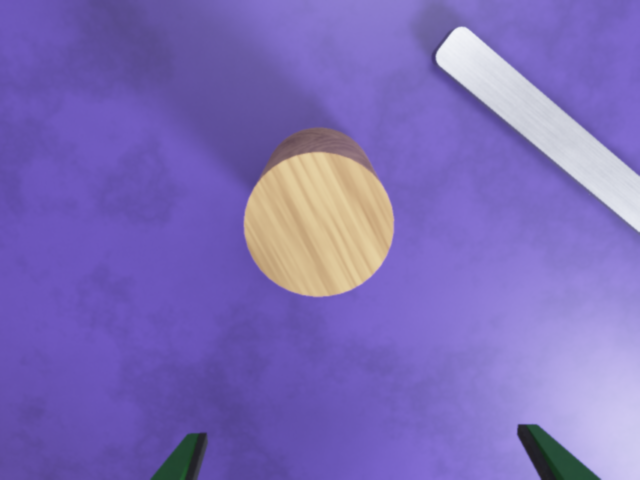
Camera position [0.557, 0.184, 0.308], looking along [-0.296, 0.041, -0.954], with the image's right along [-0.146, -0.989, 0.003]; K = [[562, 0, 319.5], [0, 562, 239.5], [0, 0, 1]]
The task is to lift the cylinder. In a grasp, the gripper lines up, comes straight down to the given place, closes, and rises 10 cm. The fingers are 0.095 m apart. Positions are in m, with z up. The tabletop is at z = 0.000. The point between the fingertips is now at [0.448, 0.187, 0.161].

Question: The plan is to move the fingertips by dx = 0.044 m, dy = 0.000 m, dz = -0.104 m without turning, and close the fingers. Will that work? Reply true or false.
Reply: true

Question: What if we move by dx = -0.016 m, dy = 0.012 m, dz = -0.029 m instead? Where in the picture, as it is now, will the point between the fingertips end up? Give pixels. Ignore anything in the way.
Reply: [327, 424]

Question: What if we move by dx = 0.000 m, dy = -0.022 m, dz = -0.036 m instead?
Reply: [413, 364]
